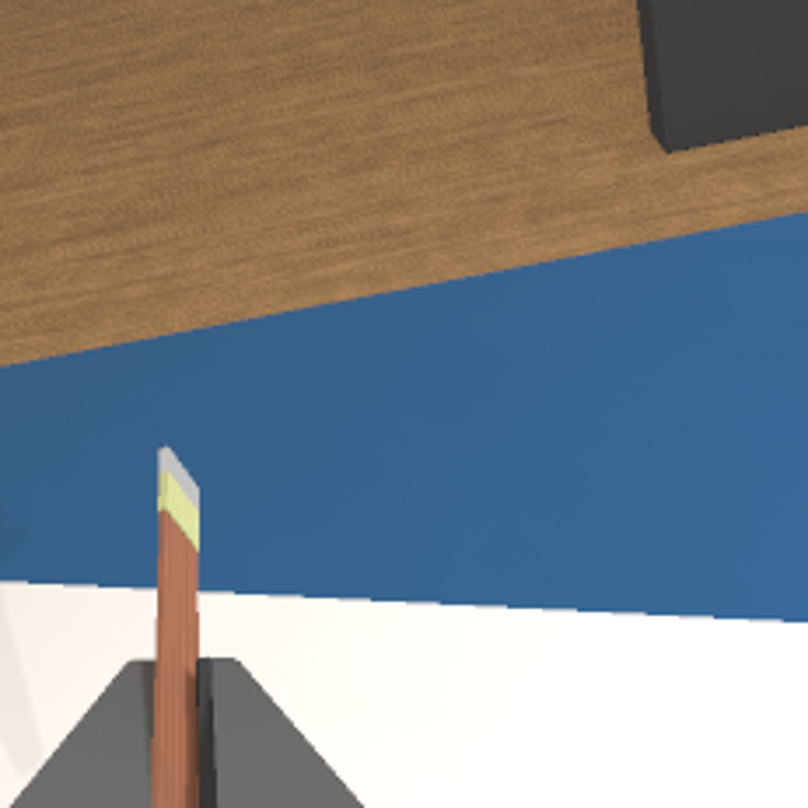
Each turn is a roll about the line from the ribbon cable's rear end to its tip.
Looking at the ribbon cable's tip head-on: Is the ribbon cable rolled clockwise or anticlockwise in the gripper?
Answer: Clockwise

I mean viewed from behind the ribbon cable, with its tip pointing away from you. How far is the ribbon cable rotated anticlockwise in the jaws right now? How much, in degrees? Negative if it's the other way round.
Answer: 30

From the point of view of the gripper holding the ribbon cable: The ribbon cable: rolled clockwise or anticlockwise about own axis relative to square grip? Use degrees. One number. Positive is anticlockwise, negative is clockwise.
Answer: 30

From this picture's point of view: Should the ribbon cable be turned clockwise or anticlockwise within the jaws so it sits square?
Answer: Clockwise
